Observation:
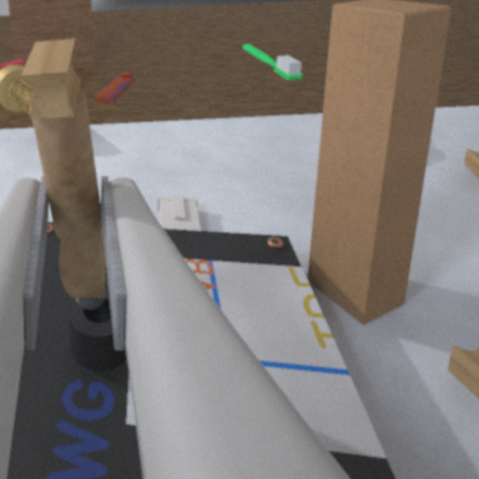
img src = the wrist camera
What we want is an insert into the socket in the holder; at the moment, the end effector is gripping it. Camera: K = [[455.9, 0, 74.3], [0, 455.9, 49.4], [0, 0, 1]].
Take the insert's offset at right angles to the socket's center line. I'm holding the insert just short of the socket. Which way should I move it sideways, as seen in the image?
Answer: Right.
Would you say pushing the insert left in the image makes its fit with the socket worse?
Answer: Yes
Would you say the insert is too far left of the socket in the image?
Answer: Yes
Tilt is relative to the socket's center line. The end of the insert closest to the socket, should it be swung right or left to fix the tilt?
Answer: It should be swung left.
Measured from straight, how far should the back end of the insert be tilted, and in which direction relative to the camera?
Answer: 10°, away from the camera
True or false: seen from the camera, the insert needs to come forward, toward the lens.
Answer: False
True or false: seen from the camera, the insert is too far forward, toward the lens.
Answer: True
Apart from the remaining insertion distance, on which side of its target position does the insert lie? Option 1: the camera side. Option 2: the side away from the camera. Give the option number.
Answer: 1
